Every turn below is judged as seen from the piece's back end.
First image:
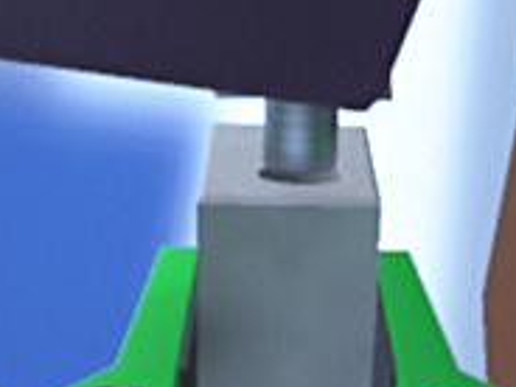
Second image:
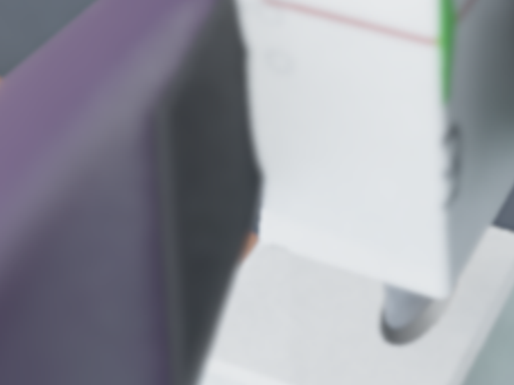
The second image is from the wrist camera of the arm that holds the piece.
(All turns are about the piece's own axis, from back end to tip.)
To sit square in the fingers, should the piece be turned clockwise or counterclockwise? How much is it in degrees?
counterclockwise, 23°
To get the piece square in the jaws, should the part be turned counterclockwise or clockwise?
counterclockwise
